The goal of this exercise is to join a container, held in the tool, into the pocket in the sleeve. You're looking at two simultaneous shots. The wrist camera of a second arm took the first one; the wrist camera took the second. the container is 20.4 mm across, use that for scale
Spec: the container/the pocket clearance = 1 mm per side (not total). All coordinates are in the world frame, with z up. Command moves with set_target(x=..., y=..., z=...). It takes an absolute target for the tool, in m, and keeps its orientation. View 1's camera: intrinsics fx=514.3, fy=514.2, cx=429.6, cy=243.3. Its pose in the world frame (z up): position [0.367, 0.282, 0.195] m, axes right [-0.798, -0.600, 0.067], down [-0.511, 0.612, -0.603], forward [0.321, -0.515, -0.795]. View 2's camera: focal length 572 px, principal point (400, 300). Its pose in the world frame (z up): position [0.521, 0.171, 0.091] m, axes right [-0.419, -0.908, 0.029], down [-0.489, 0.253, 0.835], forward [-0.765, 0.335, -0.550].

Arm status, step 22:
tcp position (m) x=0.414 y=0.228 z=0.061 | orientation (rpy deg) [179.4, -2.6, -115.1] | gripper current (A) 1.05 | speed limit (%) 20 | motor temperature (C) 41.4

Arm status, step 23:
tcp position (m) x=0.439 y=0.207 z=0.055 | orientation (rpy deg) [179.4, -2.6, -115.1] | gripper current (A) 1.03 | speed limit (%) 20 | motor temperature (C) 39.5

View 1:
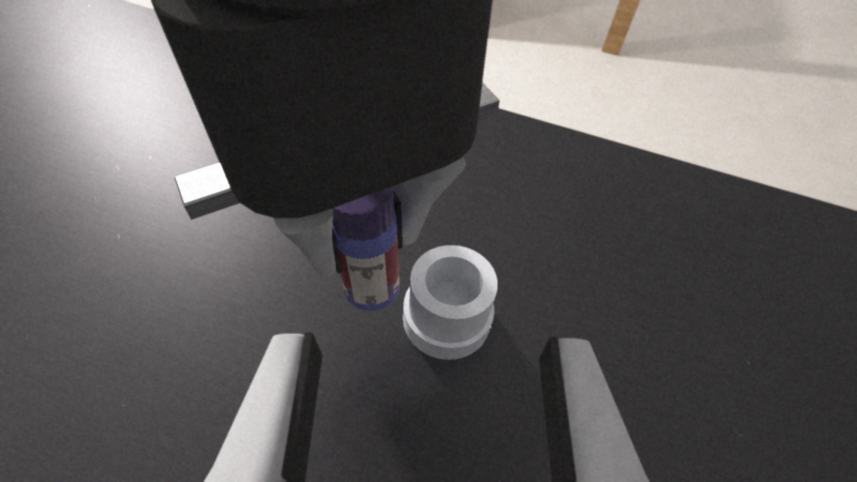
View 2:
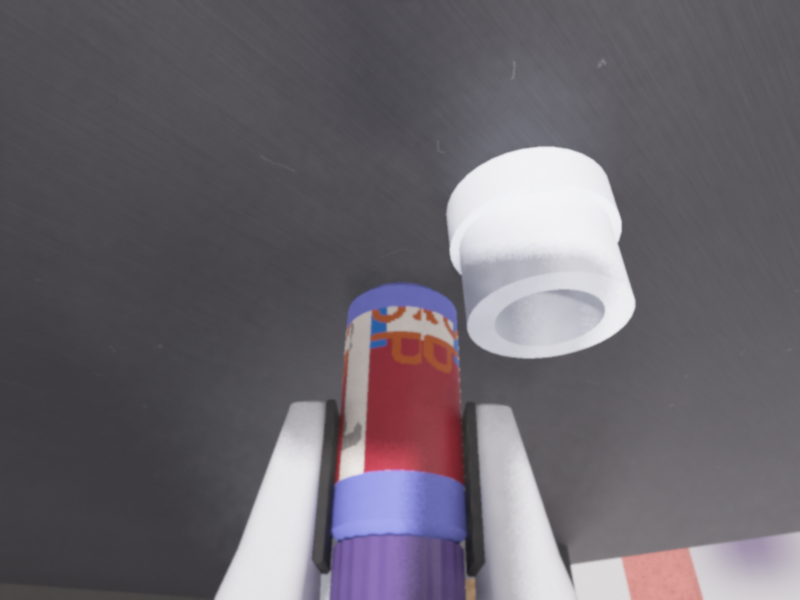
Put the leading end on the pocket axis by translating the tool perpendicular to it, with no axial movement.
set_target(x=0.418, y=0.183, z=0.055)

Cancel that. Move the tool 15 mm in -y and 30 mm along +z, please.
set_target(x=0.439, y=0.192, z=0.085)

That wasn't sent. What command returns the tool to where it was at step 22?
set_target(x=0.414, y=0.228, z=0.061)
